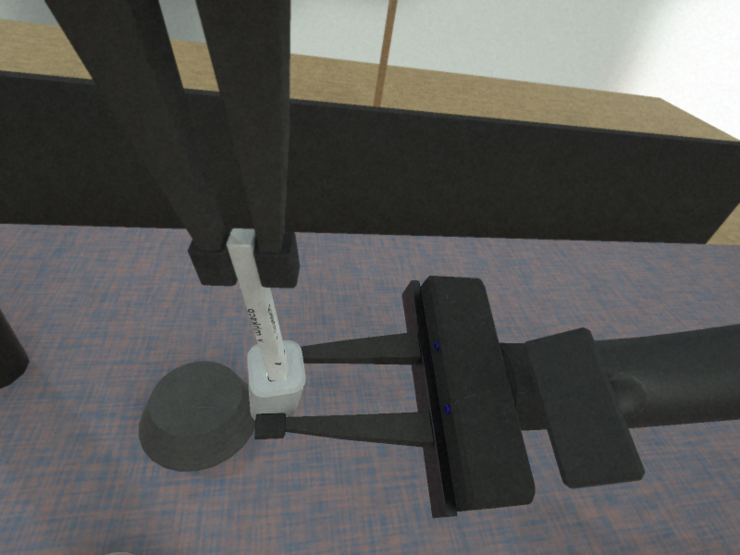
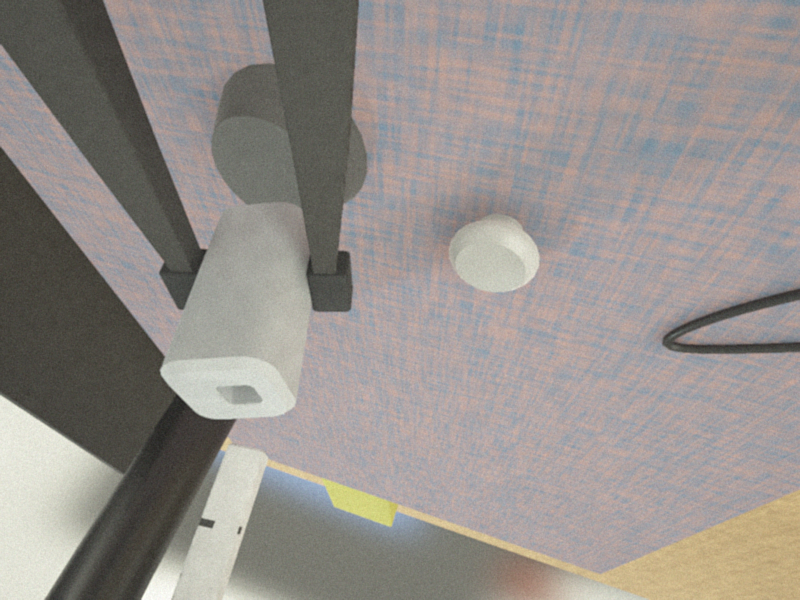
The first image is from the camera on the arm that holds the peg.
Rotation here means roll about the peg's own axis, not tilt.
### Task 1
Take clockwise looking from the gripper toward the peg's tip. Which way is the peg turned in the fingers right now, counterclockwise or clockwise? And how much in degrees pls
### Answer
0 degrees
